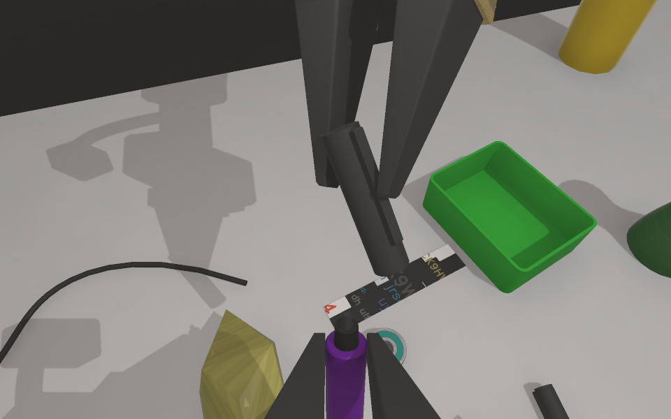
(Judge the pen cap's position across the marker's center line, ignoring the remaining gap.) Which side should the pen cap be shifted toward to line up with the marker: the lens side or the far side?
the lens side
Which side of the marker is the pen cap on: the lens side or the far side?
the far side
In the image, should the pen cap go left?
Yes
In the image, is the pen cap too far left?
No
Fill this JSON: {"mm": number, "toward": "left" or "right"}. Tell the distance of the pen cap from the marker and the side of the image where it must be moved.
{"mm": 14.0, "toward": "left"}
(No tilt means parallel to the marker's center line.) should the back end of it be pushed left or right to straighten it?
right
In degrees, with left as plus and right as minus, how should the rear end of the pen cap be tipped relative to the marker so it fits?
-22°
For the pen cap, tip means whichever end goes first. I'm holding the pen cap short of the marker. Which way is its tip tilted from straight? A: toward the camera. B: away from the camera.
A
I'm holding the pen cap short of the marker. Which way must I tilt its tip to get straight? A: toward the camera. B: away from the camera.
B
